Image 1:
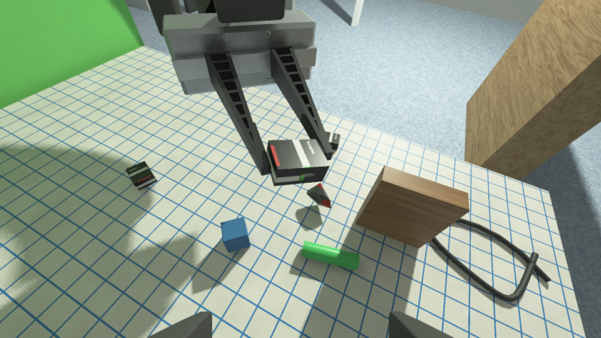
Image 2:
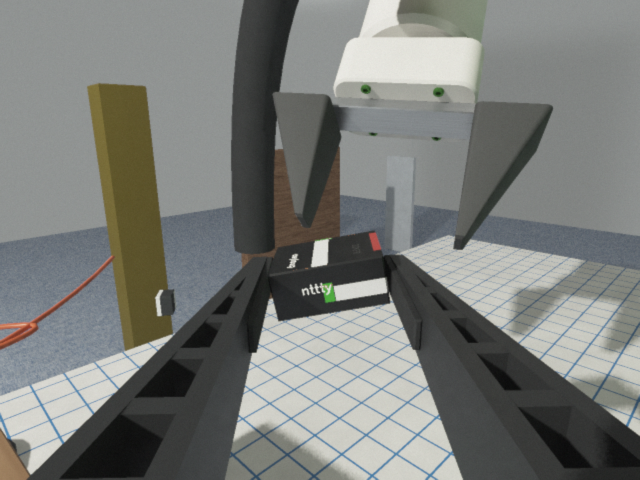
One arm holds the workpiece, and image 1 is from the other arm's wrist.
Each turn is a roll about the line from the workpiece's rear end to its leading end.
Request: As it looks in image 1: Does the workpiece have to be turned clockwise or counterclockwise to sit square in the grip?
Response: Counterclockwise
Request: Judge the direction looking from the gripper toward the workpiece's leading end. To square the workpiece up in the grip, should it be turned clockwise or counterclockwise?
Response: Clockwise
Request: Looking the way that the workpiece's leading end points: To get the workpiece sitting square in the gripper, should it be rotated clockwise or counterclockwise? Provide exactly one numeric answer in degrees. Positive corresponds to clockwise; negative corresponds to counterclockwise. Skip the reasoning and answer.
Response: 10
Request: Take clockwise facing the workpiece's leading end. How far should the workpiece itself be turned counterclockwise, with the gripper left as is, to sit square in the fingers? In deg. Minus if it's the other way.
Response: 10
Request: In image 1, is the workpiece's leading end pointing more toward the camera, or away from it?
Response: Toward
